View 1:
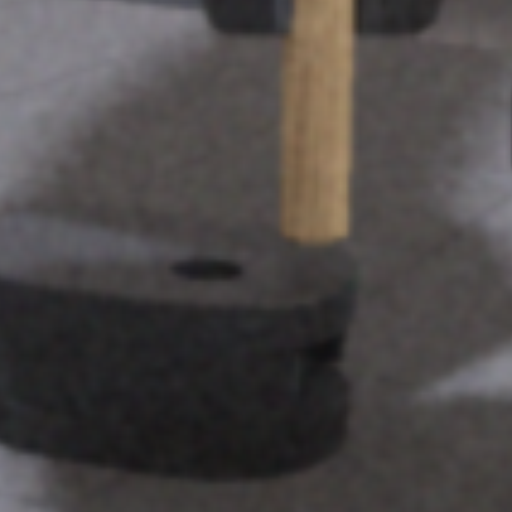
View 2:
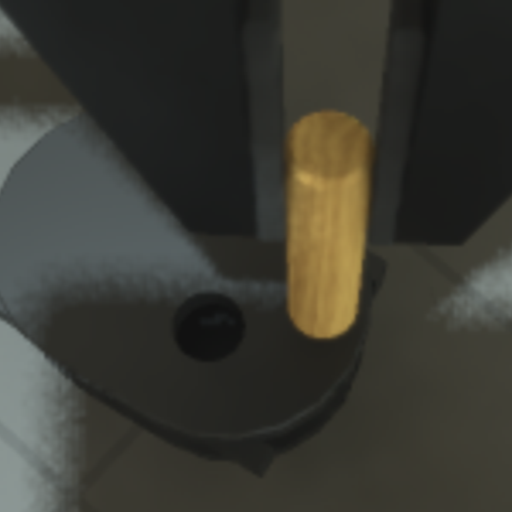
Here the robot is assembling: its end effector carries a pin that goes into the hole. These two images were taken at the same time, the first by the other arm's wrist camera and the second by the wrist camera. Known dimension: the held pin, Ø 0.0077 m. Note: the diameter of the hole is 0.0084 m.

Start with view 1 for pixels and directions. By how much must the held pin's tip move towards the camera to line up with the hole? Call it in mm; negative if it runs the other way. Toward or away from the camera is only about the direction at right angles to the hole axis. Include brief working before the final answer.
View 1: lower end at (313, 238), hole at (206, 269)
View 2: lower end at (322, 308), hole at (208, 326)
Let g be the gap along the axis, d the offset away from view 1's camera, and s the offset to the right in view 1
s ≈ 12.1 mm
In view 1 it looks 4.1 mm out along the axis: 0.95 g + 0.3 d - 0.01 s = 4.1
In view 2 it looks -1.9 mm out along the axis: 0.26 g + 0.78 d - 0.57 s = -1.9
Solving: g = 2.7 mm, d = 5.5 mm
So: 5.5
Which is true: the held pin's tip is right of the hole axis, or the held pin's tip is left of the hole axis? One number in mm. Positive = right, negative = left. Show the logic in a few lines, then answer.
Lower end at (313, 238), hole at (206, 269)
Gap along the axis ≈ 2.7 mm
Pushed straight in, it lands at (312, 261)
Its miss has a component of 105.0 px right
Scale that way ≈ 8.71 px/mm
Offset = 105.0 / 8.71 = 12.1 mm
So: 12.1
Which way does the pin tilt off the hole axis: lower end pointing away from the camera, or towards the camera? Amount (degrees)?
7° towards
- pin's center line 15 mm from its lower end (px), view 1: (316, 108)
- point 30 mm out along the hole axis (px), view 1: (219, 4)
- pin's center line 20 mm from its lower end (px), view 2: (326, 226)
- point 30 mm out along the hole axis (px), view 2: (181, 241)
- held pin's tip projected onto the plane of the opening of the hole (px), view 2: (322, 314)
